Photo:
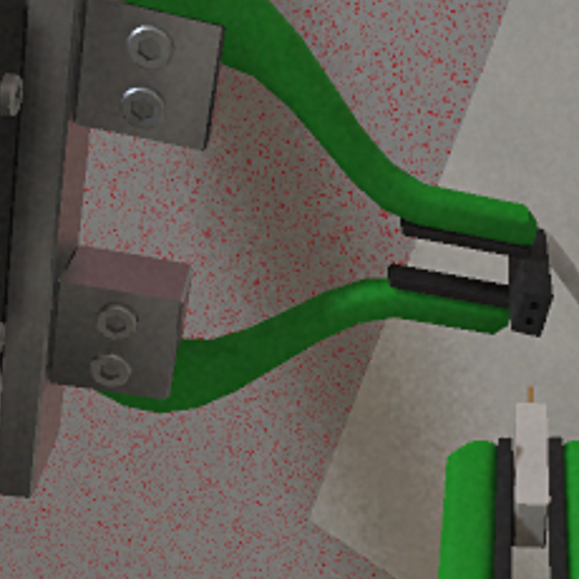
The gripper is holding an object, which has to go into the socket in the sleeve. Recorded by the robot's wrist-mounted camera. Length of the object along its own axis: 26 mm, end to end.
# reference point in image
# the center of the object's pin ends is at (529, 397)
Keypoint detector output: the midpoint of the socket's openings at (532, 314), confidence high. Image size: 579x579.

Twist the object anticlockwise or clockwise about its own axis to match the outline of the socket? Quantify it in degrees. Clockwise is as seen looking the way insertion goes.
Unclear from this view: probably between 24 deg clockwise and 6 deg anticlockwise. I'd look again from closer, or from another side.
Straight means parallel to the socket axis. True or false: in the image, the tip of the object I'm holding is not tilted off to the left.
True
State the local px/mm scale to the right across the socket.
6.9
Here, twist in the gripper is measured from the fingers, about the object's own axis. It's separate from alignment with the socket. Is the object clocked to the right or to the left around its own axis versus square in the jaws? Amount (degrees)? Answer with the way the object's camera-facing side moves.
Unclear from this view: probably between 8 deg left and 21 deg right. A closer look or another angle would help.
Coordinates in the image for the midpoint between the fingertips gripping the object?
(530, 453)
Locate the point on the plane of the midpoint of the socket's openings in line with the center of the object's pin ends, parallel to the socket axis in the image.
(524, 316)
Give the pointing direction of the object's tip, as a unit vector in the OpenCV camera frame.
[-0.02, -0.44, 0.90]
